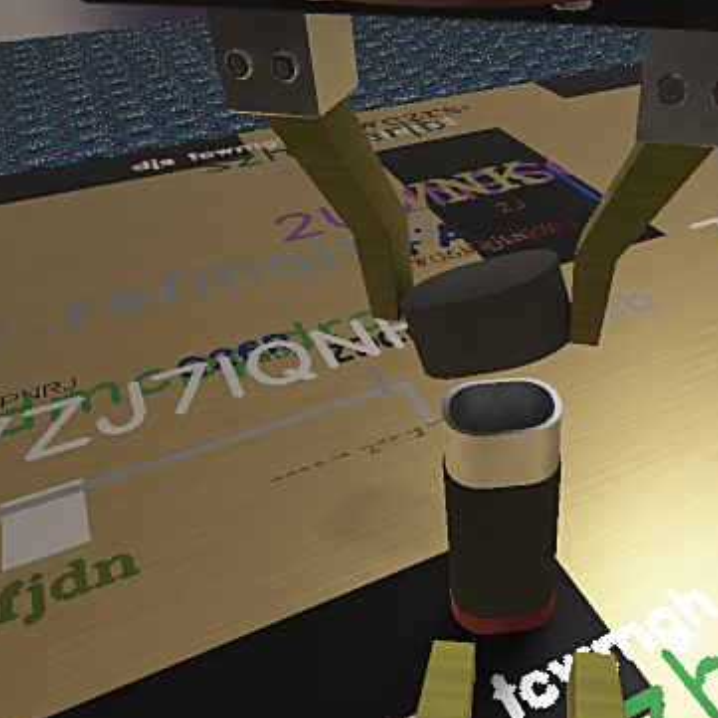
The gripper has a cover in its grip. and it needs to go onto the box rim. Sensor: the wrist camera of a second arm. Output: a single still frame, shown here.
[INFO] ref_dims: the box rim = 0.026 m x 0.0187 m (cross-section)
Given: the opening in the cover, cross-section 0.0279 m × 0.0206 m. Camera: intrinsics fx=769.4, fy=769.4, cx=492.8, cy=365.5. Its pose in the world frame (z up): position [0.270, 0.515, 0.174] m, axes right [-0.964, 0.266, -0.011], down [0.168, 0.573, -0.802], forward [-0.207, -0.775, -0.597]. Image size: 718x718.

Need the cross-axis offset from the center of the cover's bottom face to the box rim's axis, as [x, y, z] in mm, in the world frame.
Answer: [-0.5, -0.5, 0.0]
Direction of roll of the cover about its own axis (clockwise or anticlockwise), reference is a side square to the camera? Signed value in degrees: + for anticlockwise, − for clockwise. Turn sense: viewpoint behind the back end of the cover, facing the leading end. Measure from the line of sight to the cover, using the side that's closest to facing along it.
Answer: -22
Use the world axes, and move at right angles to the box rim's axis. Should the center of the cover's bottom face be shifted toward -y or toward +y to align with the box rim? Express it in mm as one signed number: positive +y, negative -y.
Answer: -0.5
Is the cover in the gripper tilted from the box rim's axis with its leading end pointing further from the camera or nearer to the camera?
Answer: Nearer
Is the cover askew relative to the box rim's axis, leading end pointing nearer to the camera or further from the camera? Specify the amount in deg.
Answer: Nearer, 14 degrees
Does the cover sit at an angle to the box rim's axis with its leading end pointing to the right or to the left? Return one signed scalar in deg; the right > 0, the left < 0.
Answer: 17
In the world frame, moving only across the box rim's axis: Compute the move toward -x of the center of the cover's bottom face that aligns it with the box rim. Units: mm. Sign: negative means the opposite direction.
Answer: 0.5
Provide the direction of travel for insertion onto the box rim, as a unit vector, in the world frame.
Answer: [0.00, 0.00, -1.00]
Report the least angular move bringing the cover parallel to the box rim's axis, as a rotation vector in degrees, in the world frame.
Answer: [-18, -12, 0]
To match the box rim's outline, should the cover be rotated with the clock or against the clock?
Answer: against
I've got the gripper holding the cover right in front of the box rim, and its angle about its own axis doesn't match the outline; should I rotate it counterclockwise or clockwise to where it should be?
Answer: Rotate it 20° counterclockwise.
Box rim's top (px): (501, 405)
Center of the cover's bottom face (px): (499, 347)
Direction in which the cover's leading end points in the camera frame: [0.29, 0.89, 0.36]
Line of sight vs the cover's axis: 70 degrees
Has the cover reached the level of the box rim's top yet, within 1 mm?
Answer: No
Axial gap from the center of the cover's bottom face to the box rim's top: 15.7 mm
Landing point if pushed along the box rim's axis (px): (500, 407)
